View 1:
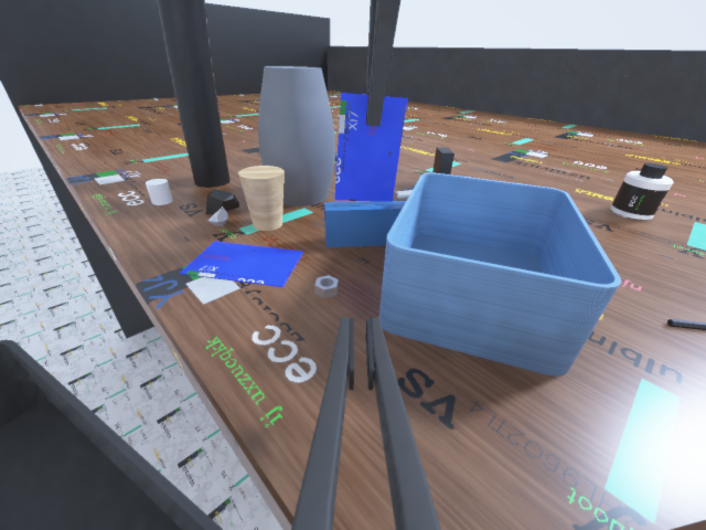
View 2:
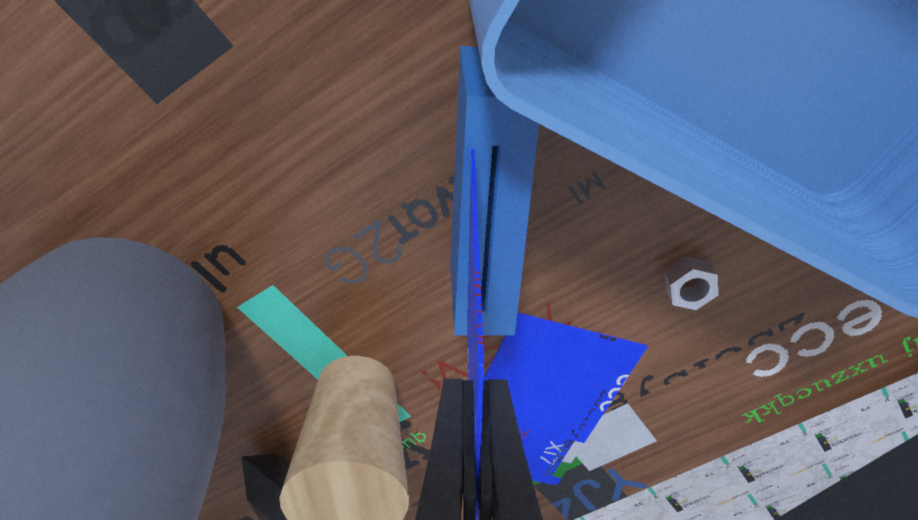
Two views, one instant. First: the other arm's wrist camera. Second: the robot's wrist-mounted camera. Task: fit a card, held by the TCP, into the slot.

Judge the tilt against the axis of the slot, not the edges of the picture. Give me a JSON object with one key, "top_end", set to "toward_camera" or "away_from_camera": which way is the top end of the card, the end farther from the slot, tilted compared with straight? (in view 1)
{"top_end": "away_from_camera"}

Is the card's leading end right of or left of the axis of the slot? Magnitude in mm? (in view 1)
Left, 0.9 mm

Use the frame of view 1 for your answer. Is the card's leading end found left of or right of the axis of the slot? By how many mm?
Left, 0.9 mm

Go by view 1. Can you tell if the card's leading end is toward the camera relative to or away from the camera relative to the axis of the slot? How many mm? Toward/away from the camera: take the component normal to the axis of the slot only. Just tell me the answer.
Away, 5.0 mm

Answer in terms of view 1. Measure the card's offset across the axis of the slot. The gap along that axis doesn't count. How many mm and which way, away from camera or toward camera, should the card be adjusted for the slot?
5.0 mm toward the camera.

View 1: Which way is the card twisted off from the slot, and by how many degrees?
Counterclockwise, 2°

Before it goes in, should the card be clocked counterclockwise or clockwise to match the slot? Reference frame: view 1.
clockwise

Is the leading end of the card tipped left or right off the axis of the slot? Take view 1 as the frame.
Left

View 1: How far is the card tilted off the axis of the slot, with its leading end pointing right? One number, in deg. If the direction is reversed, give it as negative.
-3
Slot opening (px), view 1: (364, 204)
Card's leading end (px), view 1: (363, 200)
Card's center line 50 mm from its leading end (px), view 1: (369, 143)
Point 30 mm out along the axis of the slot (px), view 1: (366, 172)
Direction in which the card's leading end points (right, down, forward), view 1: [-0.08, 0.87, 0.49]
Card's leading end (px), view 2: (470, 239)
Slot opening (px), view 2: (488, 236)
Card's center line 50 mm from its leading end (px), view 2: (473, 354)
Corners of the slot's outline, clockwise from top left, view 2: (492, 150), (497, 150), (484, 310), (479, 310)
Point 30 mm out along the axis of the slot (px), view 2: (497, 303)
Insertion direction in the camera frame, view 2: [-0.04, -0.57, 0.82]
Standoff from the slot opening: 1.8 mm
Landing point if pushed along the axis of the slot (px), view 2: (470, 236)
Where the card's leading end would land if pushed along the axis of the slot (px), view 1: (363, 202)

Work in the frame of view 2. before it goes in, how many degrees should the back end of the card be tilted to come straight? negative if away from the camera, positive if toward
-4°

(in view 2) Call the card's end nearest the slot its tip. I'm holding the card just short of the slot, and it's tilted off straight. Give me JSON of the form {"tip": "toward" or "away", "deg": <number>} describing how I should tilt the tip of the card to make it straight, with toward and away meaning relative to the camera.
{"tip": "toward", "deg": 4}
